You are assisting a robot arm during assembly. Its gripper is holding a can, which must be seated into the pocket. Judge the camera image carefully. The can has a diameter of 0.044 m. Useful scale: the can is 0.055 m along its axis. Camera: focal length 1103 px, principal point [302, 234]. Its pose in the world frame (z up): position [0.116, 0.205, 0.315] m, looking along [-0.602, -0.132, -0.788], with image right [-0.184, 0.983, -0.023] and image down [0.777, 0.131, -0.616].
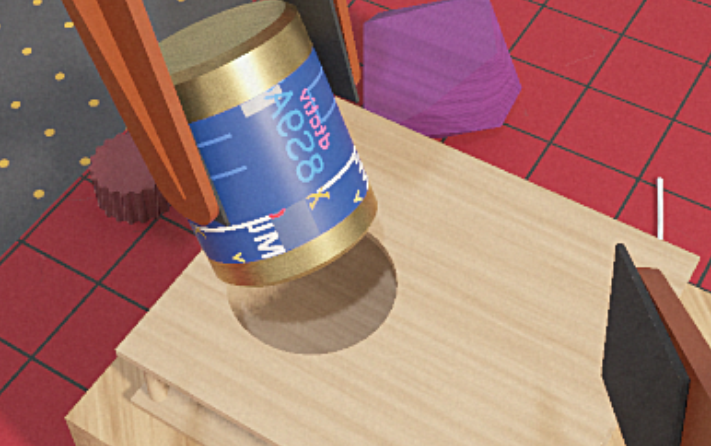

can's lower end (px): [297, 240]
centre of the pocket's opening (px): [311, 281]
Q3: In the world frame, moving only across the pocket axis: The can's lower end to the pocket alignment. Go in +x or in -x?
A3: -x
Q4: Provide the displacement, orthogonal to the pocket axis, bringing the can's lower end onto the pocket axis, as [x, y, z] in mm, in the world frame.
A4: [-3.8, 2.5, 0.0]
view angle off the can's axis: 66°
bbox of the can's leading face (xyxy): [224, 198, 373, 287]
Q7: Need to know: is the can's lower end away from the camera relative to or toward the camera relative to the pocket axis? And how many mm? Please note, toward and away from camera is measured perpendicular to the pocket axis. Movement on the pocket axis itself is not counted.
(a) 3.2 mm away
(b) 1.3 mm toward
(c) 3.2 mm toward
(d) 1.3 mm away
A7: c
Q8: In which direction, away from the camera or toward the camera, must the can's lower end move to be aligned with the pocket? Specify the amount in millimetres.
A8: away, 3.2 mm
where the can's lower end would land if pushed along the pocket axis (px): [300, 291]
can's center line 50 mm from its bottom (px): [214, 60]
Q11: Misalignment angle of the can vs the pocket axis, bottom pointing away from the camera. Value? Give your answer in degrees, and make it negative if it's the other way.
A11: -27
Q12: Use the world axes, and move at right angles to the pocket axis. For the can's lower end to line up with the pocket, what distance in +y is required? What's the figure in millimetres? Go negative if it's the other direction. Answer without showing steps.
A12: 2.5
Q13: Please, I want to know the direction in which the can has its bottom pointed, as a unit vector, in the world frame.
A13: [0.34, 0.43, -0.84]
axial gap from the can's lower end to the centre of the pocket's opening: 22.0 mm
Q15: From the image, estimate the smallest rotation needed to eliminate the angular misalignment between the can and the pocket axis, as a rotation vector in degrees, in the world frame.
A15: [-26, 20, 0]
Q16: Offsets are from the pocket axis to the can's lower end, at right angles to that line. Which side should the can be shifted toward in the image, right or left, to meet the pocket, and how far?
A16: Right, 3.2 mm
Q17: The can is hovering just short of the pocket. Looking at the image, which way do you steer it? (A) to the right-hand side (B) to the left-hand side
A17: A
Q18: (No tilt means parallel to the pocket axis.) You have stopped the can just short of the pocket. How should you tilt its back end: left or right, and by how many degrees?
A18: Right, 20°
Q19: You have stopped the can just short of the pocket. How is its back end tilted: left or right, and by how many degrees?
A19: Left, 20°
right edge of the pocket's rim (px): [397, 278]
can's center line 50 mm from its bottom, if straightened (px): [291, 97]
